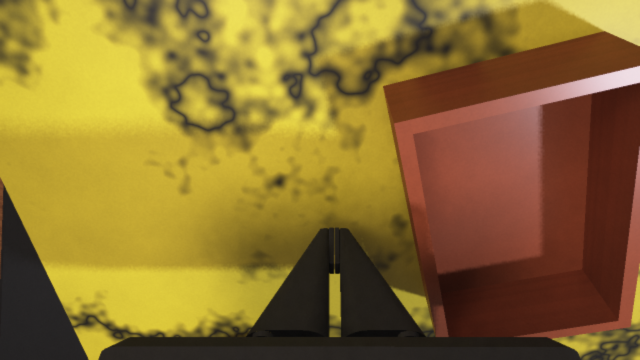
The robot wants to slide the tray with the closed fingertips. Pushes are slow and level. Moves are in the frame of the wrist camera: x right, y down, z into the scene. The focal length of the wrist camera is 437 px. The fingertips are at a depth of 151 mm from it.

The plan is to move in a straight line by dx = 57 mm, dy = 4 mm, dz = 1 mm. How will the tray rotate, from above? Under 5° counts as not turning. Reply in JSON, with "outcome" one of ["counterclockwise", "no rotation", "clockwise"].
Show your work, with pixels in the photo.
The push goes from (334, 232) to (498, 243).
In the photo, it goes mostly right.
The center of mass is at (508, 205). Projected to the push's height, it's at (504, 199).
The push's line passes below the center of mass.
Pushing right, below the center of mass, turns it counterclockwise.
Answer: {"outcome": "counterclockwise"}

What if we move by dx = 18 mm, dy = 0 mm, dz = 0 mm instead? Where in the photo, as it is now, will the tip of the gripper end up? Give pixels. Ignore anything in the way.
(385, 232)

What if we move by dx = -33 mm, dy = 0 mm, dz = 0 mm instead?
(238, 233)
